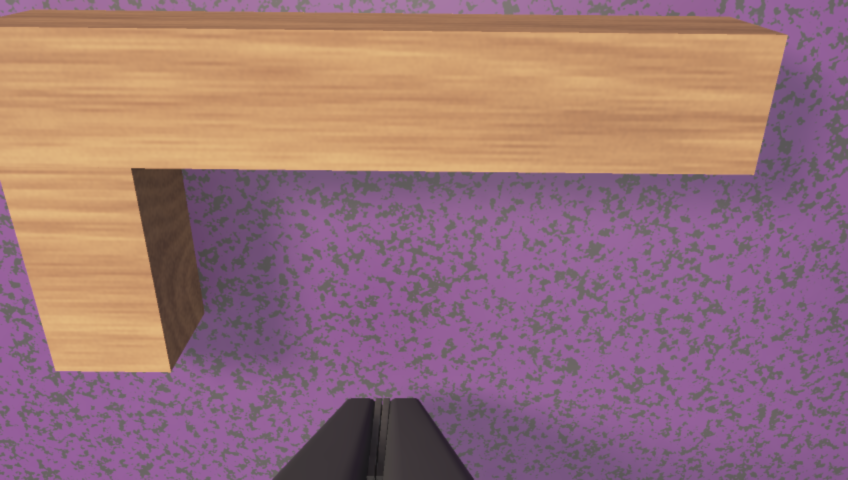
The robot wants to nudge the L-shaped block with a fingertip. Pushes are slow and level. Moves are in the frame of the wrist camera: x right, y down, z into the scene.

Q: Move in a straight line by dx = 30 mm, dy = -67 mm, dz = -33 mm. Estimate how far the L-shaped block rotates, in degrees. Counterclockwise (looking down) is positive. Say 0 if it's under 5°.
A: 22

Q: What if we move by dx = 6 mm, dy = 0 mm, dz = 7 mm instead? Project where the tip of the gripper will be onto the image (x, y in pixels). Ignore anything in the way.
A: (414, 412)

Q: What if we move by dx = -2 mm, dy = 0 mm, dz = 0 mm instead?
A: (376, 421)
